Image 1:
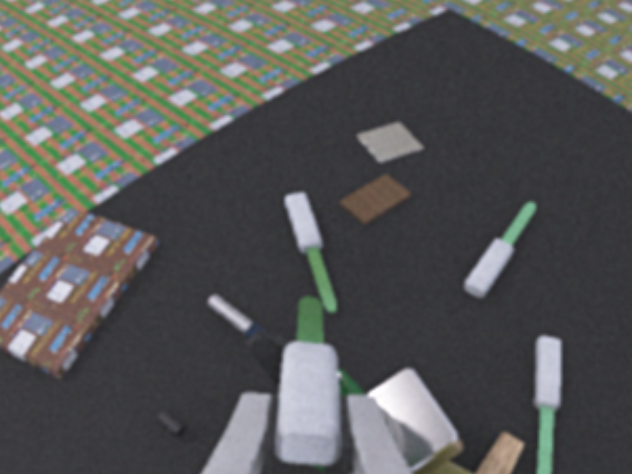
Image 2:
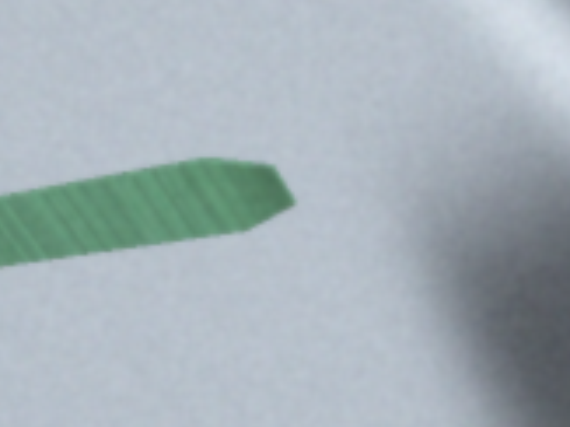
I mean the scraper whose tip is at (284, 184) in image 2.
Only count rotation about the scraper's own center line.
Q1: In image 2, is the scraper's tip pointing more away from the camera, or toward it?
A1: toward
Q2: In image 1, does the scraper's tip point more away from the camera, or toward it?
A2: away
